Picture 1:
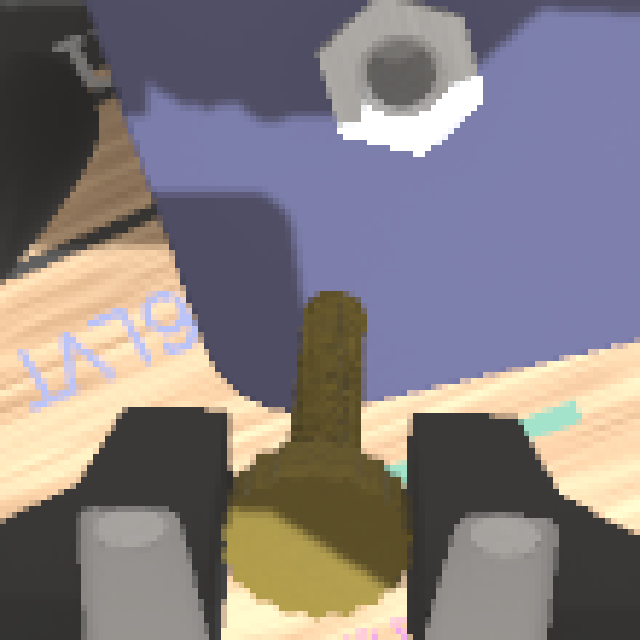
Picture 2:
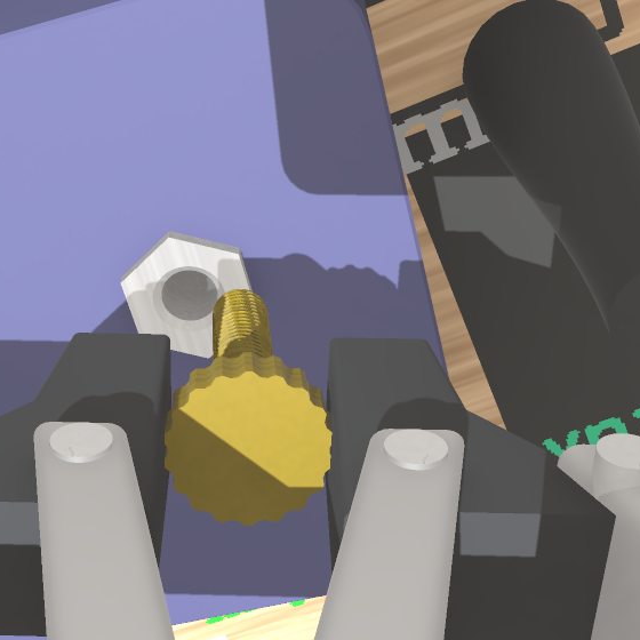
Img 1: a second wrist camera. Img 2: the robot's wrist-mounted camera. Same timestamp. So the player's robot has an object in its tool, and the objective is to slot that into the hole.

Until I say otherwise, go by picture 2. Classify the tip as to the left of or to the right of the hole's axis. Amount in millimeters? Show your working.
Tip at [240, 314], hole at [189, 299]
Gap along the axis ≈ 30.1 mm
Pushed straight in, it lands at [243, 200]
Its miss has a component of 47.2 px right
Scale that way ≈ 7.84 px/mm
Offset = 47.2 / 7.84 = 6.0 mm
Answer: right, 6.0 mm
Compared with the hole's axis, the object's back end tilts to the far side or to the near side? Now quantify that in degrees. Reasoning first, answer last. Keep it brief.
If it were straight, the object would be seen about 28° from end-on
It's seen about 21° from end-on
Its back end leans 28 - 21 = 7° to the near side, so its tip points to the far side
Answer: near side, 7°
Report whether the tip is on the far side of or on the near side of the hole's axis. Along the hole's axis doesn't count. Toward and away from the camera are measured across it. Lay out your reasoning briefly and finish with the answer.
Picture 2: tip at [240, 314], hole at [189, 299]
Picture 1: tip at [334, 315], hole at [401, 77]
Let g be the gap along the axis, d the offset away from picture 2's camera, and s the offset to the right in picture 2
s ≈ 6.0 mm
In picture 2 it looks 1.0 mm out along the axis: 0.46 g + 0.89 d - 0.03 s = 1.0
In picture 1 it looks 20.6 mm out along the axis: 0.28 g - 0.93 d - 0.23 s = 20.6
Solving: g = 30.5 mm, d = -14.4 mm
Answer: near side
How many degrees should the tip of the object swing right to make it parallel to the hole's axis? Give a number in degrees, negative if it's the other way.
2
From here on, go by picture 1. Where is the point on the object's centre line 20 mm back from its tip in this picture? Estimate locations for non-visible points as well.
[323, 449]
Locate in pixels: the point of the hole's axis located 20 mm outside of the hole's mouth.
[410, 136]
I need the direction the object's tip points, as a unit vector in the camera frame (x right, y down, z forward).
[0.08, -0.64, 0.77]
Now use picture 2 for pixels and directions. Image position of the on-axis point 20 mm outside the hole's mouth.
[181, 378]
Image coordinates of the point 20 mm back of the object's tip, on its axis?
[245, 391]
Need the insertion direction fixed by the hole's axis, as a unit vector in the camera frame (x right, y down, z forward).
[0.04, -0.53, 0.84]
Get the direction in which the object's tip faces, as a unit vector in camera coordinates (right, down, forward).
[0.00, -0.42, 0.91]
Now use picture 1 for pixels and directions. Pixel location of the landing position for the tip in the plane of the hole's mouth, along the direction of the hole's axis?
[334, 198]
